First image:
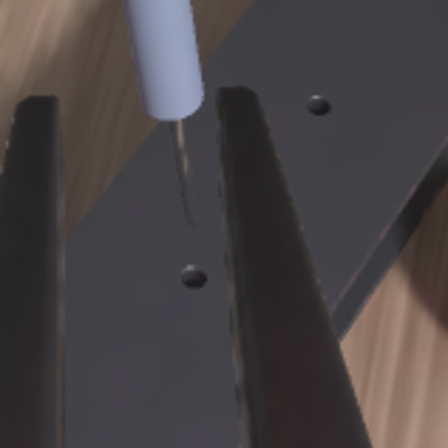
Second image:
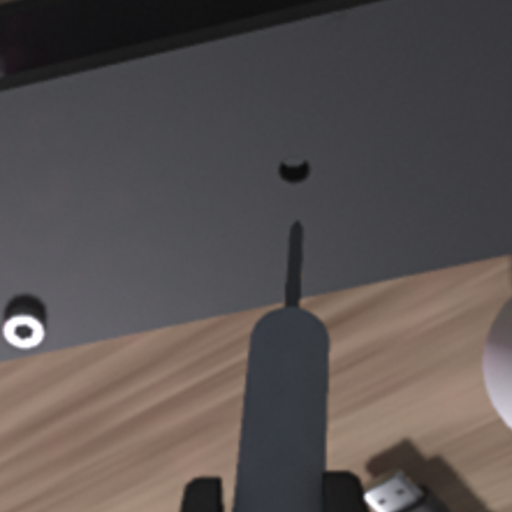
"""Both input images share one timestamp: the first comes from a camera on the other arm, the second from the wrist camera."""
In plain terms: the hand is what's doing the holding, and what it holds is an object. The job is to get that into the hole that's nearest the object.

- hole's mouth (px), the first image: [193, 277]
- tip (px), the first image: [193, 228]
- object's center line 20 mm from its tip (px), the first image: [179, 141]
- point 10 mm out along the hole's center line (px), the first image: [197, 240]
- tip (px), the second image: [297, 220]
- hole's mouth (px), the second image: [294, 169]
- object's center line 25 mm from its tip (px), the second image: [291, 321]
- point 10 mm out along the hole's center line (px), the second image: [297, 215]
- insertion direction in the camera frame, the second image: [-0.01, -0.70, 0.71]
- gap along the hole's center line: 1.25 cm
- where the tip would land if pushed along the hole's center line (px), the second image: [293, 163]
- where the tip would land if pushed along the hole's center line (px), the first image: [188, 274]
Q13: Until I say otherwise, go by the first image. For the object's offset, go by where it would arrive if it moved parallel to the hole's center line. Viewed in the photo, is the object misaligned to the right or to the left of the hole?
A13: Left
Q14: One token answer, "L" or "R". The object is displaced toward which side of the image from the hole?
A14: L
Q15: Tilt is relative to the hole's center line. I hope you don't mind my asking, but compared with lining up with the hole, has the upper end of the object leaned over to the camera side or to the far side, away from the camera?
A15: Far side
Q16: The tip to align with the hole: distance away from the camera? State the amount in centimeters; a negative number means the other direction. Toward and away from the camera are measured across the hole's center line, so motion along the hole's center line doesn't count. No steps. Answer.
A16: -0.05
